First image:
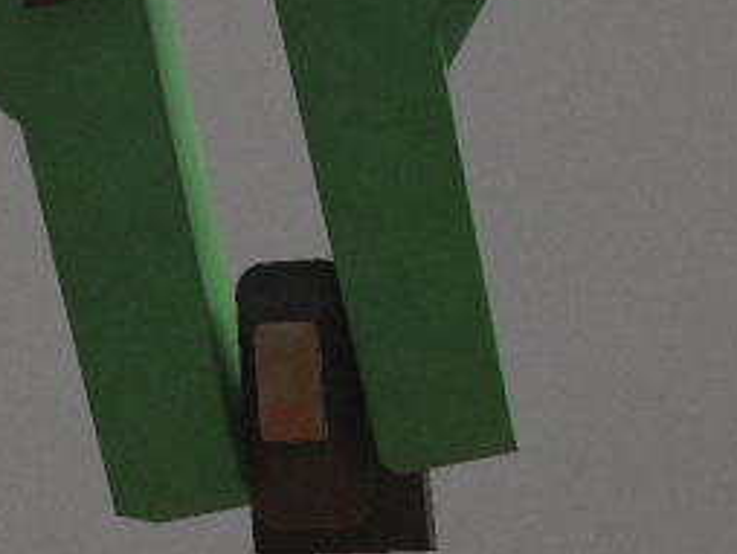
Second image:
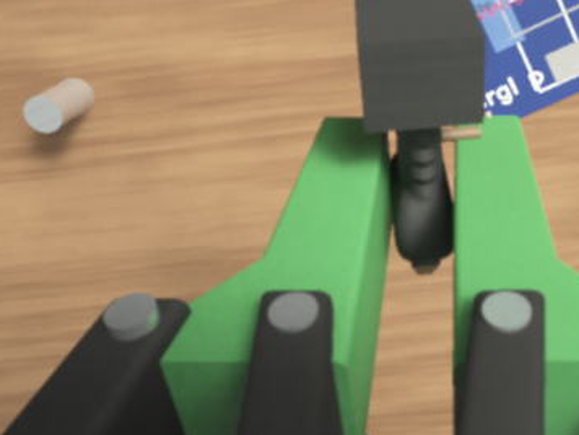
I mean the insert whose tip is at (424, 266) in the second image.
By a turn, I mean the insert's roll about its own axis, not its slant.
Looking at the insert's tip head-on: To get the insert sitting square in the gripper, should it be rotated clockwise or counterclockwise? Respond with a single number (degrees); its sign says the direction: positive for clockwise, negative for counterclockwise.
-8.2
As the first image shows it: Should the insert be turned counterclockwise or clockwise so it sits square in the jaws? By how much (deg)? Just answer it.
8.2 deg counterclockwise
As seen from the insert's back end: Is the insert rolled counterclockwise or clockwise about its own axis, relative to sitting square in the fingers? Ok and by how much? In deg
8.2 deg counterclockwise
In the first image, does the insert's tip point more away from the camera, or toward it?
Toward
